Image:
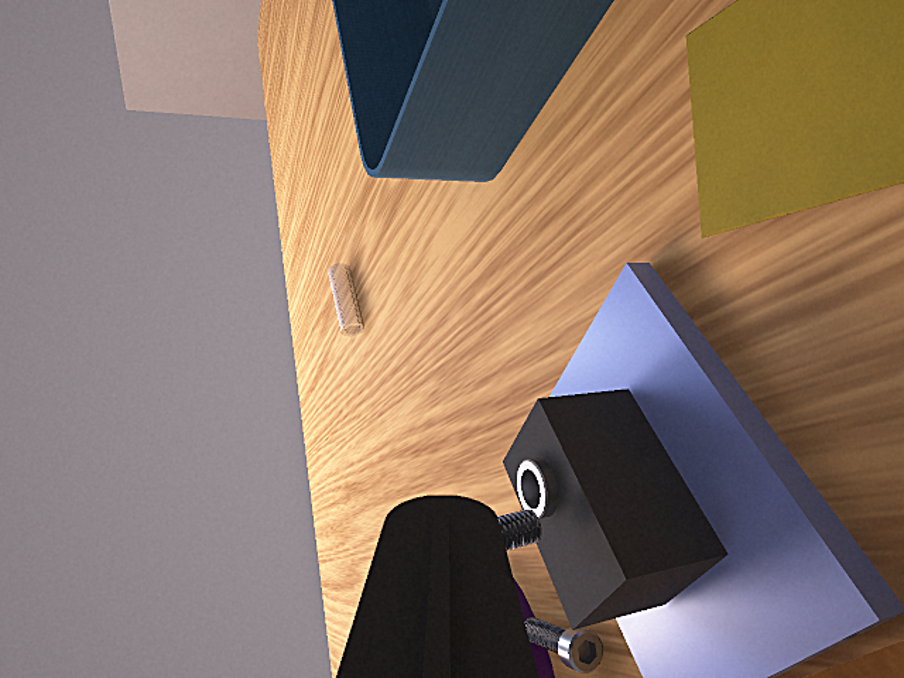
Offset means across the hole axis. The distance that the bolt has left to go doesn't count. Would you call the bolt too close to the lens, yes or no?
Yes

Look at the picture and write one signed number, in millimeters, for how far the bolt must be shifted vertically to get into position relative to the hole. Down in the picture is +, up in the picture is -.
-8 mm
